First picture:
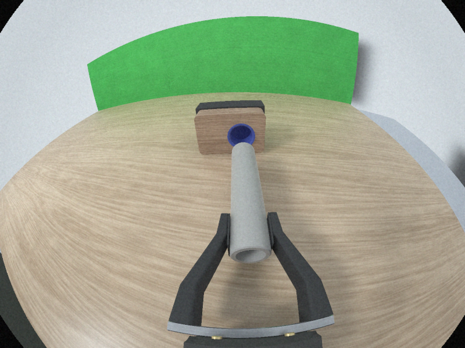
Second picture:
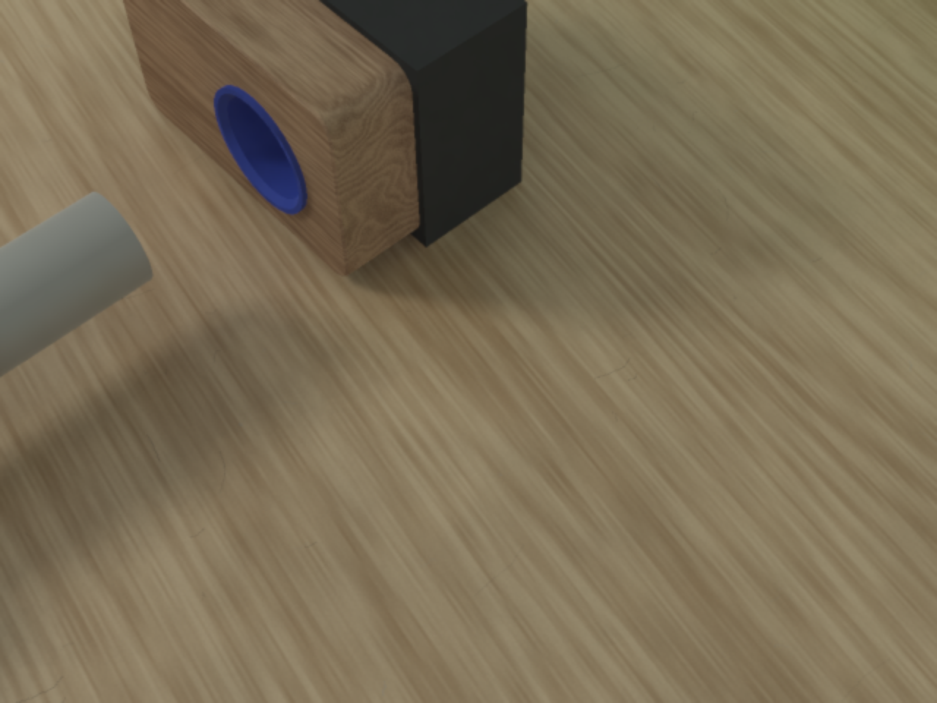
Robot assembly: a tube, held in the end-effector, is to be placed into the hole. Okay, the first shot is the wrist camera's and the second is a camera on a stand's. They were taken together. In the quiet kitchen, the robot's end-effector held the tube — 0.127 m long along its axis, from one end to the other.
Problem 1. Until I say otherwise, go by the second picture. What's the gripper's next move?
It's lined up and straight, so slide it straight in.
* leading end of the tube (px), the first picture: (243, 152)
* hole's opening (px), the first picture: (241, 136)
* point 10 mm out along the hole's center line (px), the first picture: (241, 139)
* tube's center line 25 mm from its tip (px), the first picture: (244, 164)
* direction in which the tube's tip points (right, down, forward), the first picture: [0.01, -0.62, 0.78]
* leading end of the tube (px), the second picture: (121, 236)
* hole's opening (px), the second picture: (257, 152)
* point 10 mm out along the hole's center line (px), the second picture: (228, 170)
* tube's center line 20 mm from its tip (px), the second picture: (56, 277)
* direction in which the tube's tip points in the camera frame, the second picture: [0.74, -0.55, 0.39]
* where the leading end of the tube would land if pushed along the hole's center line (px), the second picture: (259, 151)
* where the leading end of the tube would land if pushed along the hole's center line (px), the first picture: (241, 136)

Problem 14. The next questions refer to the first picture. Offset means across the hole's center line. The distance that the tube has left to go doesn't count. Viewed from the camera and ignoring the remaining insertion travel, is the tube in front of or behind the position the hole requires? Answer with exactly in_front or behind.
in_front

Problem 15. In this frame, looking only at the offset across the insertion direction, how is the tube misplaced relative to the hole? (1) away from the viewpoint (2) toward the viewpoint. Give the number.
2
